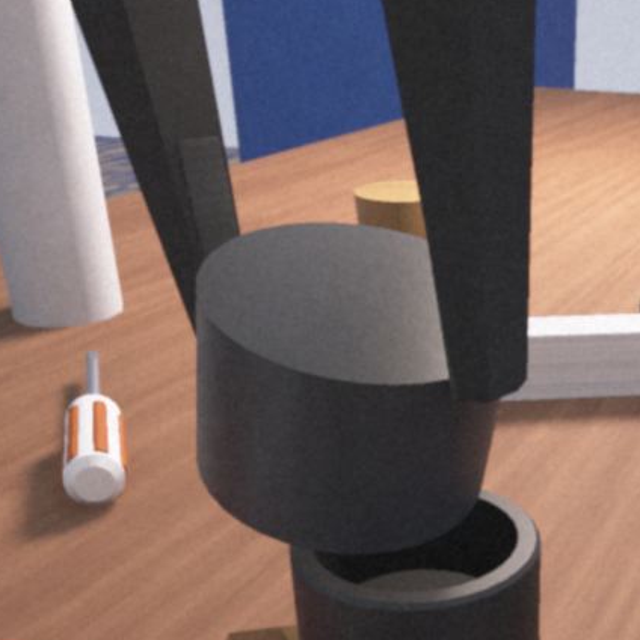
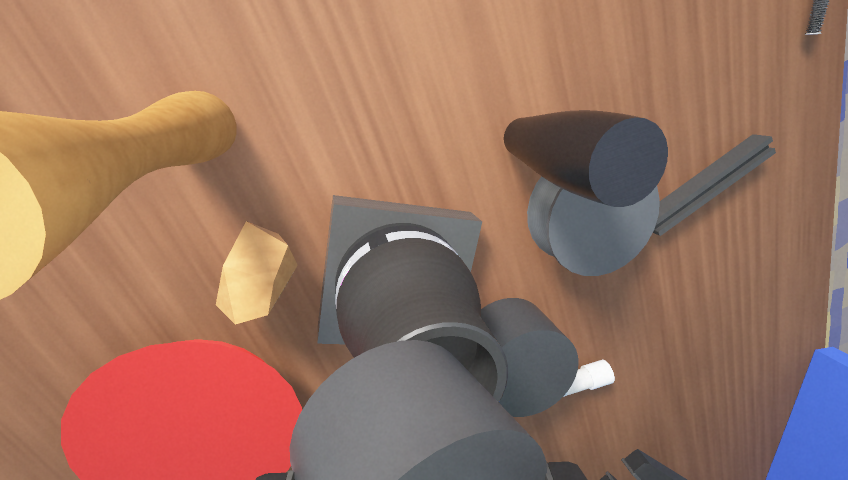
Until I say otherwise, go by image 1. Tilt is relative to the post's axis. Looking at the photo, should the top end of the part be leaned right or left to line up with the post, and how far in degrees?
Left, 9°

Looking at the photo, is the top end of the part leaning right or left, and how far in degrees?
Right, 9°

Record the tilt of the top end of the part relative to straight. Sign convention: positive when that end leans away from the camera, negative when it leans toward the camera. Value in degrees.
-12°

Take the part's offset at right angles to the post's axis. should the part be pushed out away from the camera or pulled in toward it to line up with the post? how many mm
pulled in toward the camera, 12.3 mm

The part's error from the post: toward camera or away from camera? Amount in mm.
Away from camera, 12.3 mm.

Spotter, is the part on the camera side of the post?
No

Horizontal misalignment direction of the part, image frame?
left
